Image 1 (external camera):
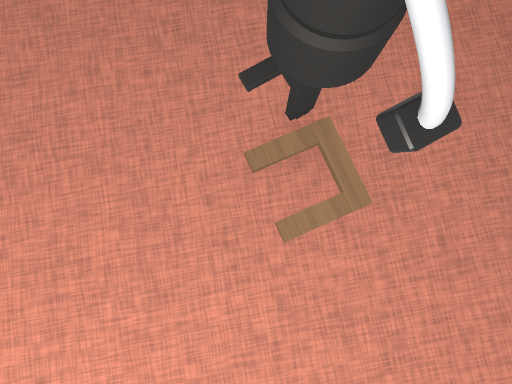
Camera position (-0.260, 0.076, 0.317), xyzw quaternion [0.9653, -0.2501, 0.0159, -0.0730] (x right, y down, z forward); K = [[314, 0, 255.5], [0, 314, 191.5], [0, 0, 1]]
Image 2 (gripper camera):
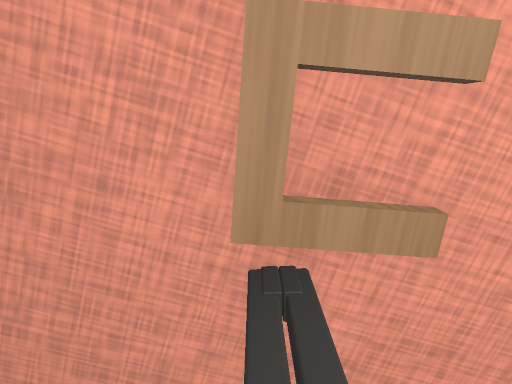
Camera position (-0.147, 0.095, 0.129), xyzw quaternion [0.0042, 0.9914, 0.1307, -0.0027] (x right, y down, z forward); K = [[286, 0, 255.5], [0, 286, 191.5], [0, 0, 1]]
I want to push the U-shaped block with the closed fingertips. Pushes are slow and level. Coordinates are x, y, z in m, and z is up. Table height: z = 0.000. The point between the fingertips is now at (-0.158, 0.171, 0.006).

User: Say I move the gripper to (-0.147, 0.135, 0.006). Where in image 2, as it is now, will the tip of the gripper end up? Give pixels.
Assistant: (254, 207)

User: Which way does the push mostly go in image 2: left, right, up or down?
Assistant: up

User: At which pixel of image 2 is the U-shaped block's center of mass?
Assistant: (329, 139)

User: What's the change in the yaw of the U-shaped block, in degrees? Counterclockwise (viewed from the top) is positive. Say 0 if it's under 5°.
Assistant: -12
